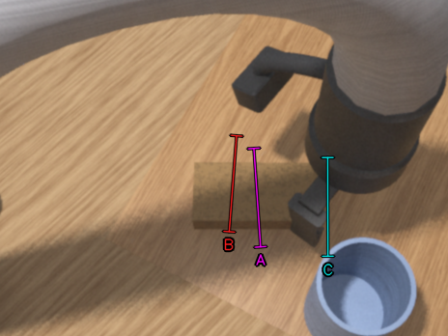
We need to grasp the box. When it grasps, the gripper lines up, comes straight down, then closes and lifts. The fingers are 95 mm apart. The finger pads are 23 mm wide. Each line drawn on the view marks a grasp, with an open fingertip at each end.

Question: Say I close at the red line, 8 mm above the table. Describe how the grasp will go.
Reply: It's held firmly, and lifts cleanly.
